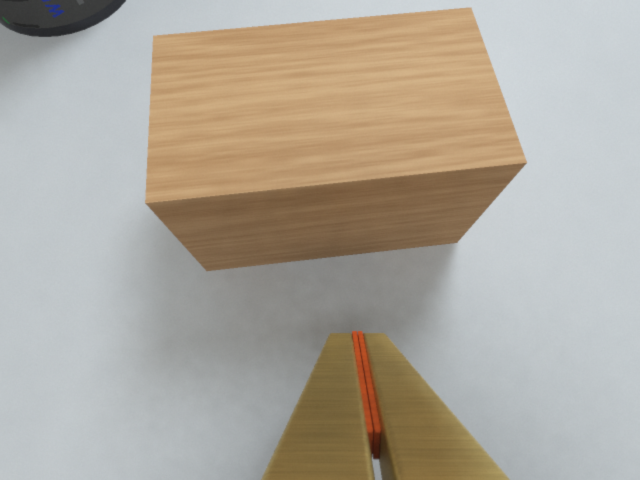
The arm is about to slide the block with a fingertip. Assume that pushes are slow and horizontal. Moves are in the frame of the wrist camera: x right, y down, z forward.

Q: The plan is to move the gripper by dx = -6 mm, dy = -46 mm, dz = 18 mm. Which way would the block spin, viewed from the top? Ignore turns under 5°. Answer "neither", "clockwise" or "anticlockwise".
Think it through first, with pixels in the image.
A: The push goes from (356, 341) to (334, 188).
In the image, it goes mostly up.
The center of mass is at (325, 152).
The push's line passes through the center of mass.
Pushing up, through the center of mass, slides it with almost no turn.
Answer: neither
